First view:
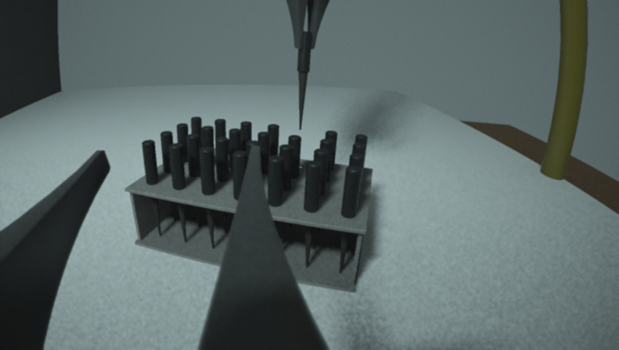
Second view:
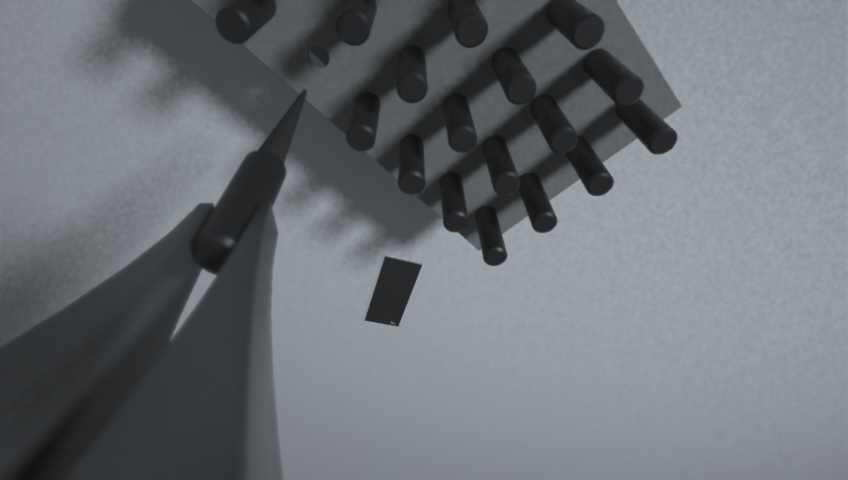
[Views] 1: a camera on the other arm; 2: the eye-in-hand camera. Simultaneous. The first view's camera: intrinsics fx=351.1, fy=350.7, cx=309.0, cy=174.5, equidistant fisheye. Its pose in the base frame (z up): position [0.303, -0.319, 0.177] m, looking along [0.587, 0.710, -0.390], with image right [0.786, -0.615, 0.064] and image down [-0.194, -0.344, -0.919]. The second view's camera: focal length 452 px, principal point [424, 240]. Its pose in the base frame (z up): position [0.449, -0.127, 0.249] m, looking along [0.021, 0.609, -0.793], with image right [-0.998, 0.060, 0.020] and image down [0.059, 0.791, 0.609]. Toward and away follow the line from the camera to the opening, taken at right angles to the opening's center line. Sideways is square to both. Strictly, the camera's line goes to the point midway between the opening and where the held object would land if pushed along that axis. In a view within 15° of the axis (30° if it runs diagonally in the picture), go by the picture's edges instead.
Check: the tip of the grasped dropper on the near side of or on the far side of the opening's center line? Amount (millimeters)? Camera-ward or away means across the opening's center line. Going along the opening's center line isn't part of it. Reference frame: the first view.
2 mm to the far side
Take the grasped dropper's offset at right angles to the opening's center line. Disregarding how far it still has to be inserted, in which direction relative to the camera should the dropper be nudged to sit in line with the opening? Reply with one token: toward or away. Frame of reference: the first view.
toward
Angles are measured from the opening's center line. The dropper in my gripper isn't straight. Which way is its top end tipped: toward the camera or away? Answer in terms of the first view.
Away from the camera.
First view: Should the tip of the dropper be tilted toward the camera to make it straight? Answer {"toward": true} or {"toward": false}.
{"toward": false}
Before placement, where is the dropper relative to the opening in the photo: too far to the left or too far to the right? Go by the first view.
It's too far to the left.
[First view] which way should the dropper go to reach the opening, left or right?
right
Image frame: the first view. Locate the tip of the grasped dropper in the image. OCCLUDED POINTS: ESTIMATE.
[300, 129]
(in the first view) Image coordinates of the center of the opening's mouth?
[299, 165]
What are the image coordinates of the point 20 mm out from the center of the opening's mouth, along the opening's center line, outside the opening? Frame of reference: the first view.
[301, 145]
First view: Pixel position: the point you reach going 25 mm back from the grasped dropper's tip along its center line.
[301, 103]
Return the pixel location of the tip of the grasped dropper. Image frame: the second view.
[304, 91]
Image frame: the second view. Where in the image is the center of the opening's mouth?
[318, 57]
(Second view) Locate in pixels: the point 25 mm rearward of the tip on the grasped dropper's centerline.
[289, 121]
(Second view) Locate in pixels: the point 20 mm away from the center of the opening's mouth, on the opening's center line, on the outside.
[310, 72]
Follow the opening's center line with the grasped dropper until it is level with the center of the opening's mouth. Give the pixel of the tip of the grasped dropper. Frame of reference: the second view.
[320, 62]
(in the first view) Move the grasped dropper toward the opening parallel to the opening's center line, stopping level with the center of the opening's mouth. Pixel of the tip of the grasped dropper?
[298, 165]
